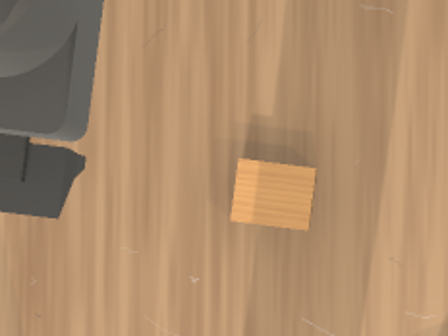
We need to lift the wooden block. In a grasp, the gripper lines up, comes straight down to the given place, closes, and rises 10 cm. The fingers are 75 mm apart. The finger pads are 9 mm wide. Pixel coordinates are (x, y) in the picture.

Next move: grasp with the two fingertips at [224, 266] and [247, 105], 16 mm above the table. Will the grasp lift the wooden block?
Yes
